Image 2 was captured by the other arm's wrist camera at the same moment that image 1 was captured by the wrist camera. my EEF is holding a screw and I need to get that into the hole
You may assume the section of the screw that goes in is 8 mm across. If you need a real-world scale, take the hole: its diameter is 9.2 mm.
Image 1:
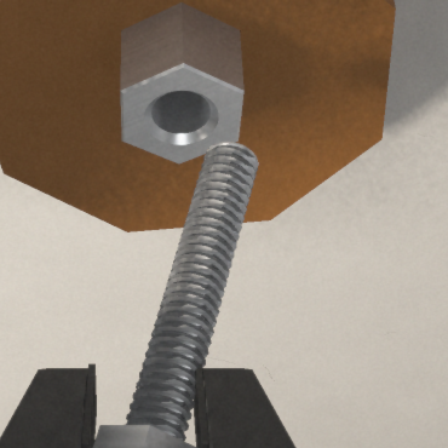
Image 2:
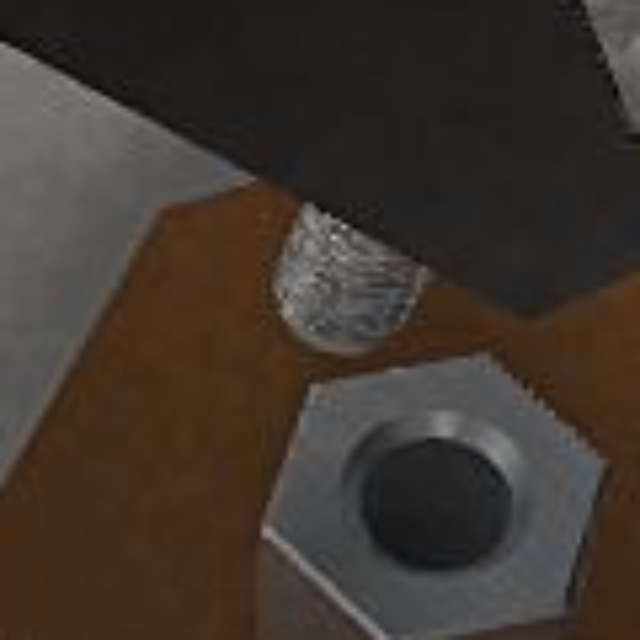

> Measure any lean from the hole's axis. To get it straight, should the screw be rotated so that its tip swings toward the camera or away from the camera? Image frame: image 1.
Away from the camera

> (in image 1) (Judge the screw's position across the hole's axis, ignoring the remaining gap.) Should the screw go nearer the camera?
No

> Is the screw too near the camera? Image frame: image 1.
Yes

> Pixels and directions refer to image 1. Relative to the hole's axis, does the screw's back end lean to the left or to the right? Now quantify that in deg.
Left, 15°
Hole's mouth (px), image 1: (181, 118)
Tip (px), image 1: (232, 158)
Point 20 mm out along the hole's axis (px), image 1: (183, 220)
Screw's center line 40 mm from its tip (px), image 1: (162, 404)
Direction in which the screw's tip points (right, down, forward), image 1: [0.26, -0.86, 0.43]
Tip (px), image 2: (341, 291)
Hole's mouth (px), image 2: (437, 493)
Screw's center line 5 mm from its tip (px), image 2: (357, 260)
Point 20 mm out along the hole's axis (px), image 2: (462, 301)
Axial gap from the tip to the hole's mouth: 0.0124 m
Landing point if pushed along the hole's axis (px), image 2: (332, 409)
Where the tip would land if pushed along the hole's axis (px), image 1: (228, 95)

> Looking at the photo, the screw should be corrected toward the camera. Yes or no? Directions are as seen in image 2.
Yes

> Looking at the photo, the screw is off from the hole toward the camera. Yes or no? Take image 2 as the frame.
No

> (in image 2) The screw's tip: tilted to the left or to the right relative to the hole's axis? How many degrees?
Left, 9°
